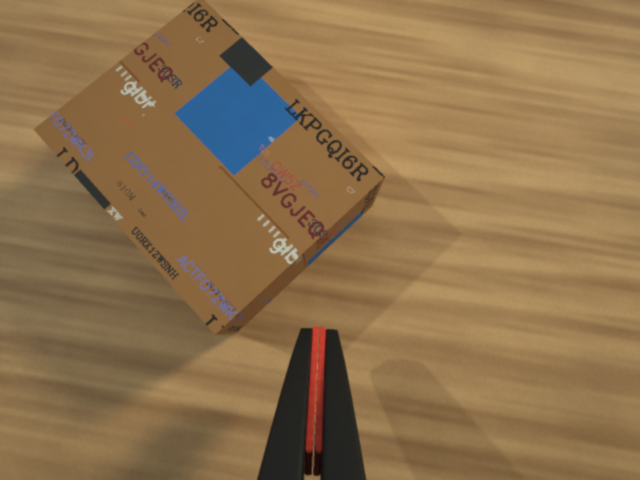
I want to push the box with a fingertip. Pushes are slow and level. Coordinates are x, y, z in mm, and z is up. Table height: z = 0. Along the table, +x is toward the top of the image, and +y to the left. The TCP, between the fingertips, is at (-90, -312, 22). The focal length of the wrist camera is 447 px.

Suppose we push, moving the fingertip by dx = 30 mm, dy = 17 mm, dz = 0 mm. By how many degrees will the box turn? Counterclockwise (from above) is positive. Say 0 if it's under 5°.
0

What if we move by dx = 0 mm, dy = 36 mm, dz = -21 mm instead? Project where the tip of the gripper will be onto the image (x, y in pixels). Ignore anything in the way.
(196, 337)

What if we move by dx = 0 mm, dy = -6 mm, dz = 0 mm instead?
(342, 338)

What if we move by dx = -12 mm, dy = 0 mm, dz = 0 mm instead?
(318, 391)

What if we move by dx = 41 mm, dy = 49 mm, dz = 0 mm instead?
(133, 178)
